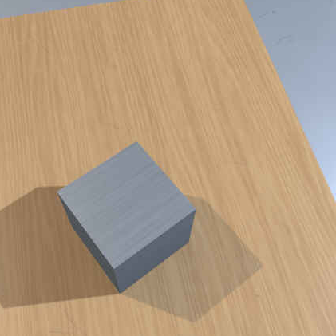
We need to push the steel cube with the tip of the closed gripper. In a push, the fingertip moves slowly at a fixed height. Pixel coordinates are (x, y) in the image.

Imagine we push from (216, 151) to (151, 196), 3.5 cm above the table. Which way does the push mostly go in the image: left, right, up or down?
left

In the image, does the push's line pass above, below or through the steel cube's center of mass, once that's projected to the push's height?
Through it

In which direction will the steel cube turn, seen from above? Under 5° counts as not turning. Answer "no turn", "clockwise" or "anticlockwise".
no turn
